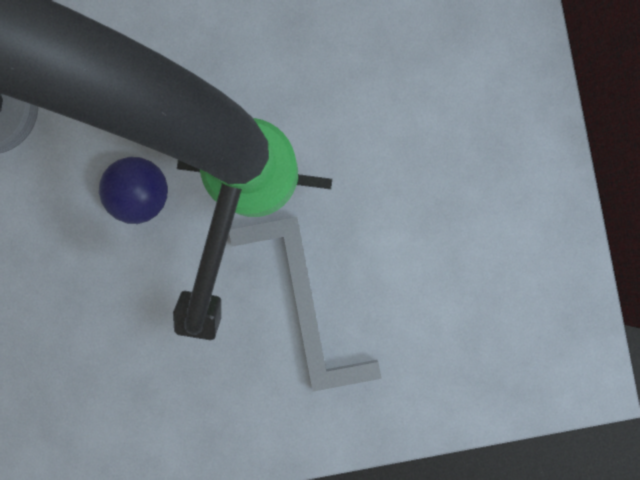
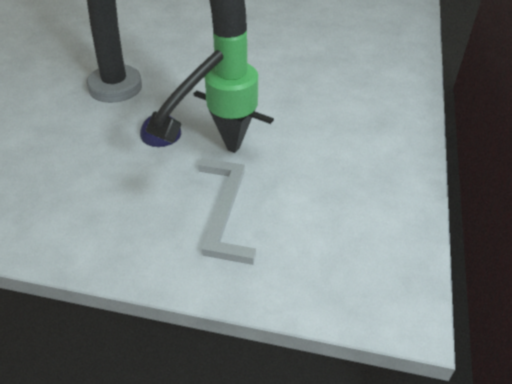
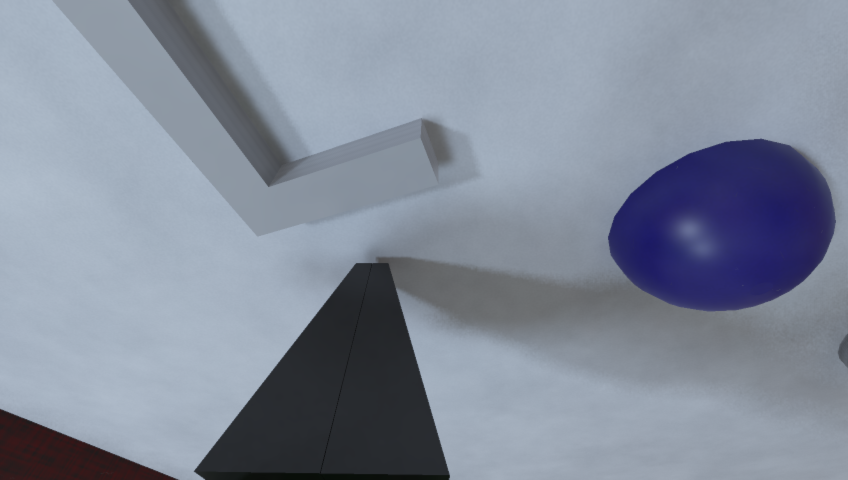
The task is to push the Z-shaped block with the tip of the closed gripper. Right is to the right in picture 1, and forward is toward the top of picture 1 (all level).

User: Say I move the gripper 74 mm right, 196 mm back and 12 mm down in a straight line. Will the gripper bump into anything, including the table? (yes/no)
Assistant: yes
